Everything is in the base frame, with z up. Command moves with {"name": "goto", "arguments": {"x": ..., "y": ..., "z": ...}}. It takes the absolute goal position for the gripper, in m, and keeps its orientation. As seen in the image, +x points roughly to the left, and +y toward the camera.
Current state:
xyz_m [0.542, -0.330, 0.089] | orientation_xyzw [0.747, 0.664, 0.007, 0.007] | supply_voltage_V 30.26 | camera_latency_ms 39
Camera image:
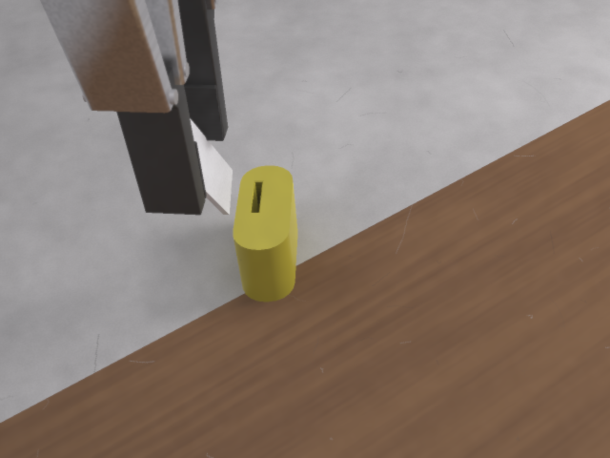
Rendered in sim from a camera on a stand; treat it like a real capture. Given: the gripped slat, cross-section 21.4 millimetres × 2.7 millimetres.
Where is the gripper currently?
[0.542, -0.330, 0.089]
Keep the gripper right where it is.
{"name": "goto", "arguments": {"x": 0.542, "y": -0.330, "z": 0.089}}
